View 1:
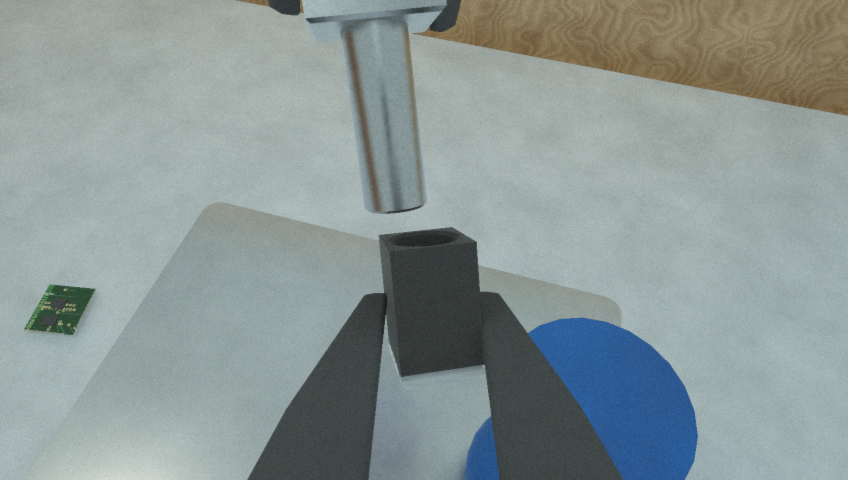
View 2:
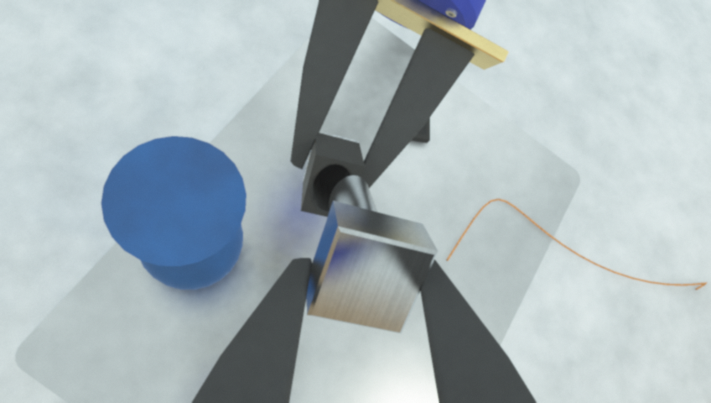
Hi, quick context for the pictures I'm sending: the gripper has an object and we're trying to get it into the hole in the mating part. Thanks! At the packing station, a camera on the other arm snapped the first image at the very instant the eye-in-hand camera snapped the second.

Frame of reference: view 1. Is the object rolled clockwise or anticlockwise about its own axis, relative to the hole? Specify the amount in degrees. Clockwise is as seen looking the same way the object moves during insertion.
clockwise, 3°

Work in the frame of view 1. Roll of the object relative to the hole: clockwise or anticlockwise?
clockwise

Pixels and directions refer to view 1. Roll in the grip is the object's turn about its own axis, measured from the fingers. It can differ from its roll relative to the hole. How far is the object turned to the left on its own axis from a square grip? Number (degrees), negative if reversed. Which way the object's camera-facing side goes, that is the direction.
19

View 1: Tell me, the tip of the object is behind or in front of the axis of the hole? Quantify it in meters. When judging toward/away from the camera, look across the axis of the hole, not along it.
in front, 0.0021 m

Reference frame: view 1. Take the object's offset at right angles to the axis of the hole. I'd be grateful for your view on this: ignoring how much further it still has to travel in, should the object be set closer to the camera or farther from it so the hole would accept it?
farther

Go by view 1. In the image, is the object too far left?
Yes

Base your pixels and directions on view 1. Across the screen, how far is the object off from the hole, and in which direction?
6.4 mm to the left

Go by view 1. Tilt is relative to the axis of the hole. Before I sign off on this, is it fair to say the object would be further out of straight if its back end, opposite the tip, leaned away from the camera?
No

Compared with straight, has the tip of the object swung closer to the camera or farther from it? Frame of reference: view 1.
farther

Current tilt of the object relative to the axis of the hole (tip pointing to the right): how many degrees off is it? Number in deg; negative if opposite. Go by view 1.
2

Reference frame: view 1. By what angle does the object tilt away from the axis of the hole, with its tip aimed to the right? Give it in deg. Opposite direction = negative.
2
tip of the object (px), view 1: (396, 206)
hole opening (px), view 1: (423, 238)
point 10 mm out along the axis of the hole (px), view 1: (420, 200)
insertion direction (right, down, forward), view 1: [0.08, 0.98, 0.17]
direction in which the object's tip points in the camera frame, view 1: [0.11, 0.97, 0.21]
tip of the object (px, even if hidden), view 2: (349, 199)
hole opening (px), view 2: (332, 189)
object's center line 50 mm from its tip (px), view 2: (365, 261)
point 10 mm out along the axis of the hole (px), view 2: (332, 199)
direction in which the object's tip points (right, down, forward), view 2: [-0.12, -0.40, 0.91]
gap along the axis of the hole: 0.0091 m
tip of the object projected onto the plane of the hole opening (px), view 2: (347, 190)
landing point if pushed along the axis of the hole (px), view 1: (399, 241)

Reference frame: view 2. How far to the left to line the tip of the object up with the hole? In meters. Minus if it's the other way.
0.0067

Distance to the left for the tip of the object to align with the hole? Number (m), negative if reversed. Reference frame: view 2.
0.0067

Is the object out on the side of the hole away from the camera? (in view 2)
Yes
